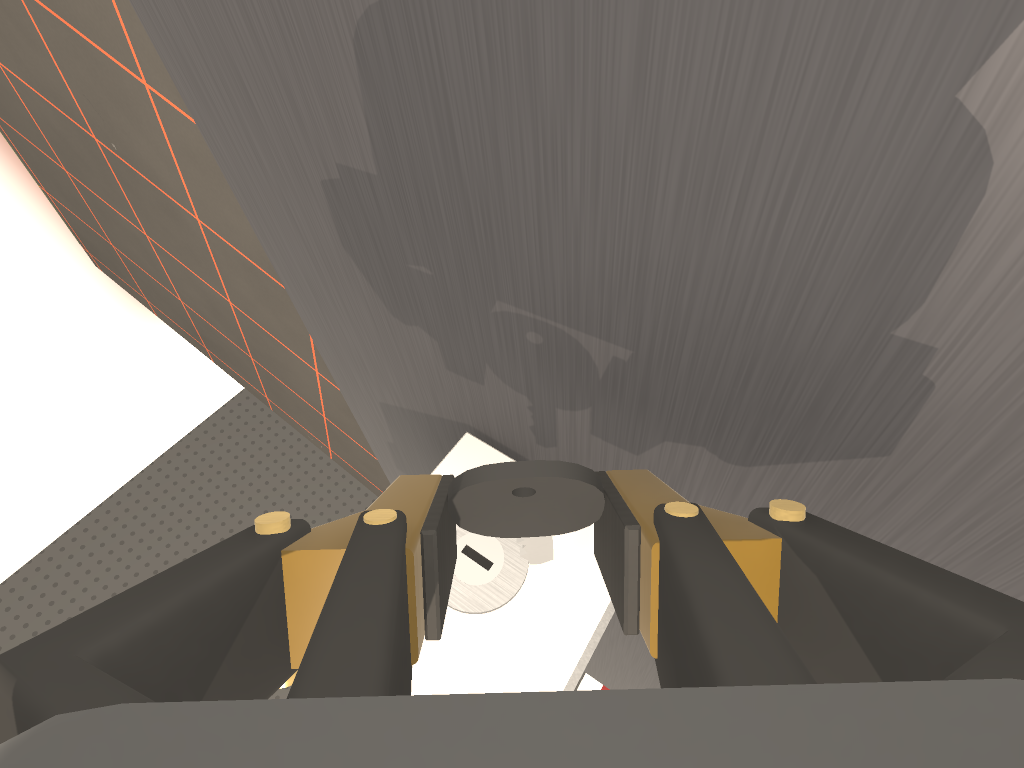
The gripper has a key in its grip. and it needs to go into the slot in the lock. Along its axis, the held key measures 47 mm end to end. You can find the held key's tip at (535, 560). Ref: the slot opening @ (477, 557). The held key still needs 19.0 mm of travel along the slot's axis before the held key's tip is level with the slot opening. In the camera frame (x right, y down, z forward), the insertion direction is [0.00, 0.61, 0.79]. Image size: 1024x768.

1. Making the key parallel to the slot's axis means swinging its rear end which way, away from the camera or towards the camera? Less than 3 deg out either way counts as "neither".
neither
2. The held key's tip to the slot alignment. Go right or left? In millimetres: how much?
14.5 mm left
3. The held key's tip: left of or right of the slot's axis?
right
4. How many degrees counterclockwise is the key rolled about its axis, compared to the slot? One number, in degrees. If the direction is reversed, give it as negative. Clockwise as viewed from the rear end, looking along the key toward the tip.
35
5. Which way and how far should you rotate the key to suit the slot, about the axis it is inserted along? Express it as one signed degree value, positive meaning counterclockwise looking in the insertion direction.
-35°
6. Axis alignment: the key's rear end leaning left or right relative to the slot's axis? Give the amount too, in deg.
5 deg left
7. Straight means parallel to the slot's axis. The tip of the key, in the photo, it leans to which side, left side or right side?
right
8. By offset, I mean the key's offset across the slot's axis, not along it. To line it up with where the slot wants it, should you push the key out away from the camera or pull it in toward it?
Push out
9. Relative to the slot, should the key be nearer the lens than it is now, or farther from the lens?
Farther
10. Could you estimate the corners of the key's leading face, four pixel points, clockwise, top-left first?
(529, 556), (540, 555), (540, 564), (529, 564)
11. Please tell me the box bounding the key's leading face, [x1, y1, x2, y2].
[529, 555, 540, 564]
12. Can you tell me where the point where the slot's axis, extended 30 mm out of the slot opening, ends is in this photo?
(469, 512)
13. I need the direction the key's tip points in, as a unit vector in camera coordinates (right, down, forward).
[0.08, 0.58, 0.81]
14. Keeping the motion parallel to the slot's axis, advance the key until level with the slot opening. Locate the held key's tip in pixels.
(532, 584)
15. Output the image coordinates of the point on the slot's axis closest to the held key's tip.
(472, 531)
